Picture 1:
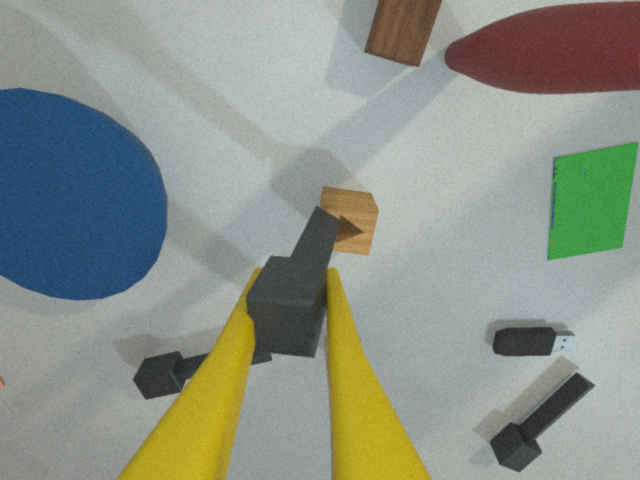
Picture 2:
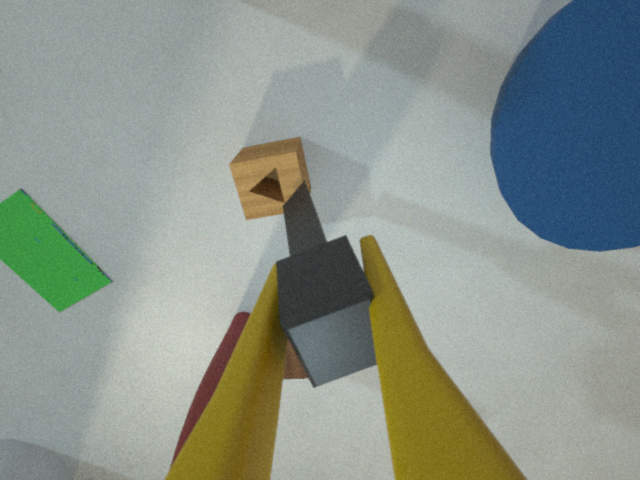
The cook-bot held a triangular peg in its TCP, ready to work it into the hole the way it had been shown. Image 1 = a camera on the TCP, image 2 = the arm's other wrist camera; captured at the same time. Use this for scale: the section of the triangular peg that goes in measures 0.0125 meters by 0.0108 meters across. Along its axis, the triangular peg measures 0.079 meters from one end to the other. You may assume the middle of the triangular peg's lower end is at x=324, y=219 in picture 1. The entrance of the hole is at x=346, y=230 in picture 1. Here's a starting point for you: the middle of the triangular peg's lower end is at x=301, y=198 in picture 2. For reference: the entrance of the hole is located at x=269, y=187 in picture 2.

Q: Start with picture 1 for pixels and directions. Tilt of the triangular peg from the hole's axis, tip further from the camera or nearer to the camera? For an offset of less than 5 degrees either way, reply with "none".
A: none
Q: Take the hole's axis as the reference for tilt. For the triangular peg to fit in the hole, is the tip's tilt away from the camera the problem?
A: Yes
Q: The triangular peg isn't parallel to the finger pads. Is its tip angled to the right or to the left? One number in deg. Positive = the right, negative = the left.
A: 9
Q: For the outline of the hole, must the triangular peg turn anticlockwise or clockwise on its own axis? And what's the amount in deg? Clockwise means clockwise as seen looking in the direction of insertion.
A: Clockwise, 8 degrees
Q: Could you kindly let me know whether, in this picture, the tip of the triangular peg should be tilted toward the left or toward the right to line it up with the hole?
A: The tip should be tilted toward the left.
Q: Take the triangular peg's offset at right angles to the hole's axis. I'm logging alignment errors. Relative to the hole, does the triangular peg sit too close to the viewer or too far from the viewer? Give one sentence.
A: It sits too close to the viewer.
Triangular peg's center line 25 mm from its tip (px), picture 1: x=315, y=242
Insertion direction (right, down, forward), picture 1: [-0.01, -0.42, 0.91]
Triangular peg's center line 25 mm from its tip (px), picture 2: x=308, y=225
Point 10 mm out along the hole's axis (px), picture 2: x=265, y=197
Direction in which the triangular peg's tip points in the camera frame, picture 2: [-0.14, -0.43, 0.89]
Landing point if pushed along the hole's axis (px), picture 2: x=301, y=195
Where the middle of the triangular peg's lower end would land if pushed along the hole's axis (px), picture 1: x=324, y=216
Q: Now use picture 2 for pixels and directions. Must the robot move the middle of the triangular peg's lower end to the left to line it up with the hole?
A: Yes
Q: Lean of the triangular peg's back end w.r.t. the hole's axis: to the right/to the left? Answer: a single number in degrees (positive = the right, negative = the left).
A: 8
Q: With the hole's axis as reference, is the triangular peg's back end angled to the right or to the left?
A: Right
